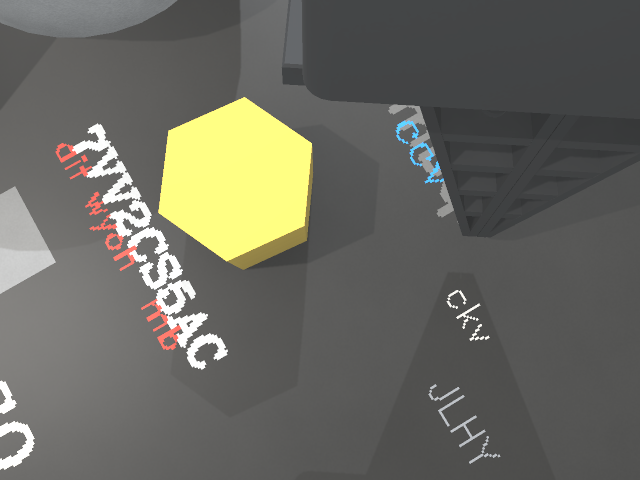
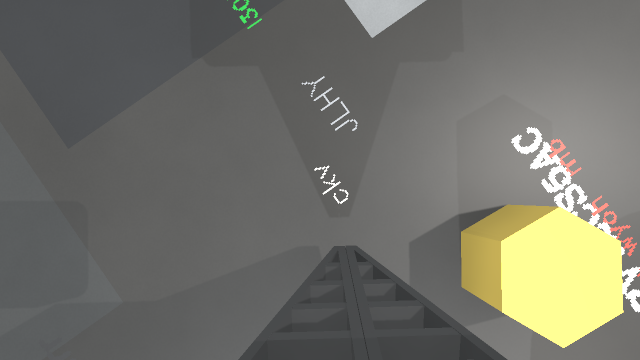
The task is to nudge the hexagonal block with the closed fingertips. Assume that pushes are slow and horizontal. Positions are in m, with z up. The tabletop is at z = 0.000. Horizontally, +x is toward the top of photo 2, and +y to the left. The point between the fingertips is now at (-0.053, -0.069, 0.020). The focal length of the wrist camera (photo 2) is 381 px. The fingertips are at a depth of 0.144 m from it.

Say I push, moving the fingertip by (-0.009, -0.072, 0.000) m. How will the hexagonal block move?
It slides, and turns counterclockwise by about 30° (seen from above).

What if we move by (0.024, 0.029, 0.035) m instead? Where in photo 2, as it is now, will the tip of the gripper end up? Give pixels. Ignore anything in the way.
(253, 201)

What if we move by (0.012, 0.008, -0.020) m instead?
(323, 227)
